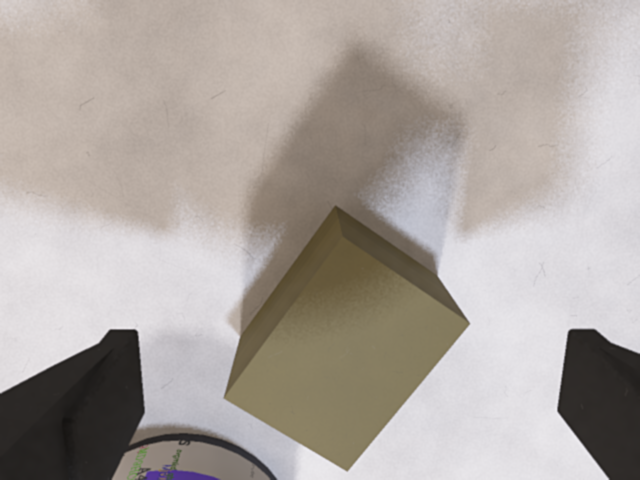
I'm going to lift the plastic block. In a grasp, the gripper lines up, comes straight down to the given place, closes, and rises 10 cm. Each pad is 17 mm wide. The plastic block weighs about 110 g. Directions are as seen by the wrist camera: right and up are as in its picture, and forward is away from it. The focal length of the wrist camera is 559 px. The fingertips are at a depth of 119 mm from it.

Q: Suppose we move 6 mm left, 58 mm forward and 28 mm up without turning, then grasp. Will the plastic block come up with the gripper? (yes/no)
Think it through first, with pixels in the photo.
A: Open fingertips: [183, 239] and [464, 240]
Their height above the table: 20 mm
Way in: clear.
The fingers overlap it by 22 mm from their tips.
They meet a corner or a slope.
That's too steep for friction to hold.
Answer: no

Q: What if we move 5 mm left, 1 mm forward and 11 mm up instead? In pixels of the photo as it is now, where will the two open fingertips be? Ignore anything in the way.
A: [121, 318] and [537, 318]
